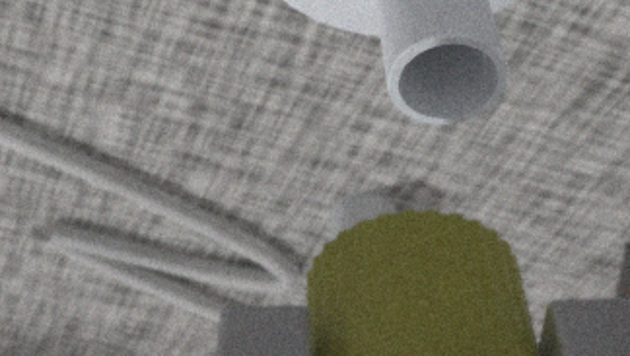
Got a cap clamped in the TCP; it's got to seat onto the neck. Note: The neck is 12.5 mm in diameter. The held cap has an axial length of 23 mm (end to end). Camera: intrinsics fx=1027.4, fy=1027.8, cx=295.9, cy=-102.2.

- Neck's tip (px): (448, 82)
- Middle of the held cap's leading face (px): (412, 280)
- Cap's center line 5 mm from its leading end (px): (418, 328)
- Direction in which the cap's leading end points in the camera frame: [-0.02, -0.55, 0.84]
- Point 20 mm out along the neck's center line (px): (482, 243)
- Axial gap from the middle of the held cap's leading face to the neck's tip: 16.4 mm
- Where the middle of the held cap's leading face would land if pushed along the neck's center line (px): (394, 150)
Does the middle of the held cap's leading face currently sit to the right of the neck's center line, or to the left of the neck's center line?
Left
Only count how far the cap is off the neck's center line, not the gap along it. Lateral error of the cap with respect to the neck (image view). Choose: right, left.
Left
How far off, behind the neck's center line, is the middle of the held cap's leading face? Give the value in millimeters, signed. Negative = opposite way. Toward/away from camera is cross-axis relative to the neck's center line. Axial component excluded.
8.6
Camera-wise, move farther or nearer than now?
Nearer
